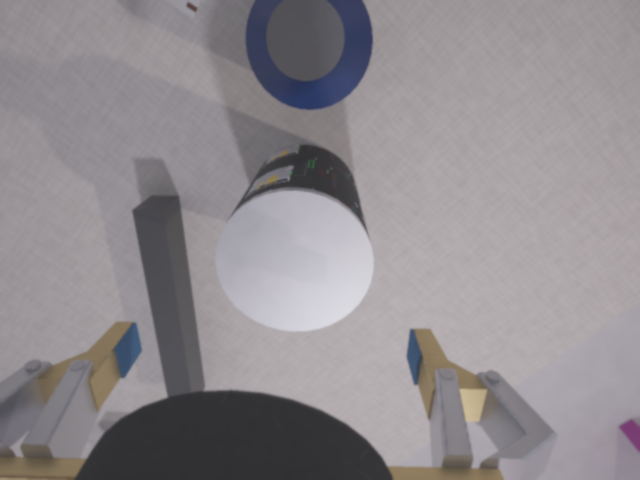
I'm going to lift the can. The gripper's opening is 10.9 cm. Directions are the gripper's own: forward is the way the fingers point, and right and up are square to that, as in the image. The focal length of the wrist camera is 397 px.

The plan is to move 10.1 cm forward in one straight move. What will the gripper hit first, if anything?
The can

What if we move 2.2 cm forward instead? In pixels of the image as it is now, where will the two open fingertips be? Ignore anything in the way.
(160, 306) and (398, 311)
